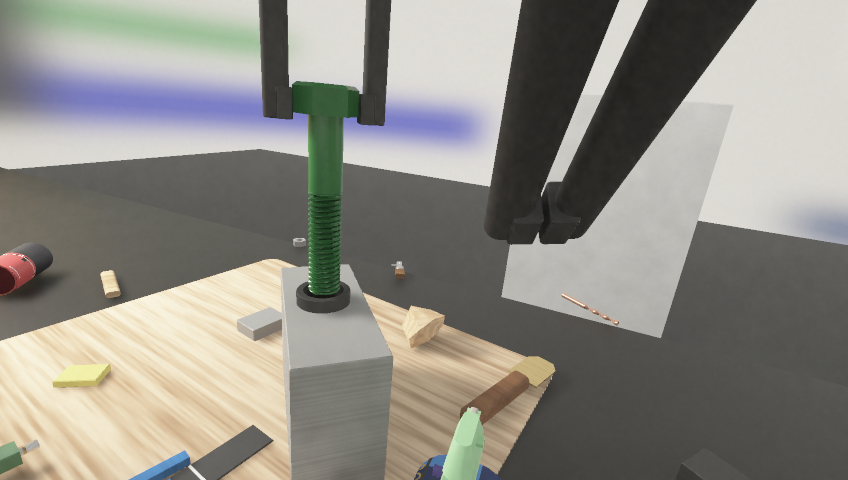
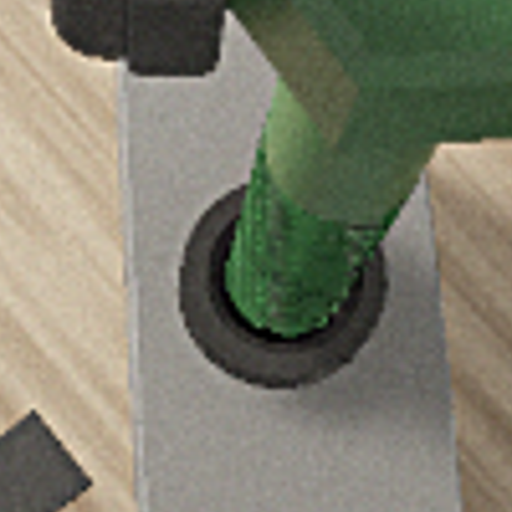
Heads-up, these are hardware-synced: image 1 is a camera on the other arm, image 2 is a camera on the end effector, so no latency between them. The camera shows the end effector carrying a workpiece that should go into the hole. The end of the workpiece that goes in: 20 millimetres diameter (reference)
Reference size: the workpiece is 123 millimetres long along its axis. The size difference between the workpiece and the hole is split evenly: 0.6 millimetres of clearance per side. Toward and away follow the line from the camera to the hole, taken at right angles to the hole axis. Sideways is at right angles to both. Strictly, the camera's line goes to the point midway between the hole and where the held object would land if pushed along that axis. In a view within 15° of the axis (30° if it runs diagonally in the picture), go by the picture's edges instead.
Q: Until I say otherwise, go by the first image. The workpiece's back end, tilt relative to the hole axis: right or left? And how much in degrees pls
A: 0 degrees

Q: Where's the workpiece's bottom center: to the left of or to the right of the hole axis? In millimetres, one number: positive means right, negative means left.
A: 0.4

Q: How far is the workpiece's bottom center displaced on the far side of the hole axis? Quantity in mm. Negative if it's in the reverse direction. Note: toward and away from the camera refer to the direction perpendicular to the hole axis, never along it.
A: 0.0

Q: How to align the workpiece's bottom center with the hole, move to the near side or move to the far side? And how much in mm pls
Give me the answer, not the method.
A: 0.0 mm
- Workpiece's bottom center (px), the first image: (324, 289)
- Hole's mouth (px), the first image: (323, 289)
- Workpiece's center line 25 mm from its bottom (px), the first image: (324, 252)
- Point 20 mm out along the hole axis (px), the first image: (324, 260)
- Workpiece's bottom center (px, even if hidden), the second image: (287, 276)
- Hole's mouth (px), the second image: (285, 276)
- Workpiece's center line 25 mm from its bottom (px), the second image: (306, 233)
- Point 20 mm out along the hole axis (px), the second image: (299, 242)
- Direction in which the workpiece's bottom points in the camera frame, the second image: [0.06, 0.39, 0.92]
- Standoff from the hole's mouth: 0.1 mm
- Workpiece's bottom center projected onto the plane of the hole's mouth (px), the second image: (287, 276)
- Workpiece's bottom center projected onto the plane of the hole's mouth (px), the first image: (324, 289)
